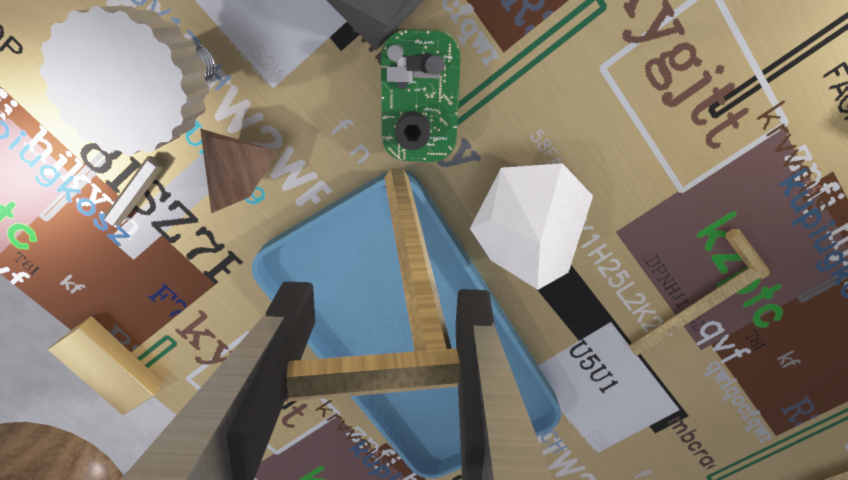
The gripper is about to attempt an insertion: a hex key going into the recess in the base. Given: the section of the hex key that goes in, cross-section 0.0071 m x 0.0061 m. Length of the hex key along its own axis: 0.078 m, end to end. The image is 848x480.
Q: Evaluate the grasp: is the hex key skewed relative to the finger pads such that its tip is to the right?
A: no
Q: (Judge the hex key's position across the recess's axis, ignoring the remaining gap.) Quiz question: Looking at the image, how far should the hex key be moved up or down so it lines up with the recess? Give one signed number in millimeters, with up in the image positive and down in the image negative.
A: -2 mm
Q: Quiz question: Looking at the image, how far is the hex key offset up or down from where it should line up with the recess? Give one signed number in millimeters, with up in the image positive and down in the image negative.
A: +2 mm
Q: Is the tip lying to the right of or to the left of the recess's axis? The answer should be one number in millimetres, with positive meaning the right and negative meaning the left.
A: -1
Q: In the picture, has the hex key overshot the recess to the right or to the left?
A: It has overshot to the left.
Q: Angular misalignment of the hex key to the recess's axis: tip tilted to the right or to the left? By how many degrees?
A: left, 10 degrees
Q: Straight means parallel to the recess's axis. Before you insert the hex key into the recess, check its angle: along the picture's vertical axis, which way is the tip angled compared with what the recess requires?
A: Up
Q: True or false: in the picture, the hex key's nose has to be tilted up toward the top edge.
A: False
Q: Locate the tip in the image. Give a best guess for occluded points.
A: [396, 177]
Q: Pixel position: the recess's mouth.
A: [412, 133]
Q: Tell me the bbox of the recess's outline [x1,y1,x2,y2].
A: [403, 125, 421, 141]
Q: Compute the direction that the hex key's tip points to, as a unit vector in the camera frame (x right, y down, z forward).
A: [-0.15, -0.55, 0.82]
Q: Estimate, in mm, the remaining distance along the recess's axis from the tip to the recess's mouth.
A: Unclear from nearly end-on: roughly 52 to 75 mm. A look from the side would help.
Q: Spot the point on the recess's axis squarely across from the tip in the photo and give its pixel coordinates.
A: [401, 184]
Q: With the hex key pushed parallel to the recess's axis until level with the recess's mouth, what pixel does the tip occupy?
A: [408, 127]
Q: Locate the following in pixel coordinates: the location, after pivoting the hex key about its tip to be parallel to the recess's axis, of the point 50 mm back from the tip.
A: [377, 250]
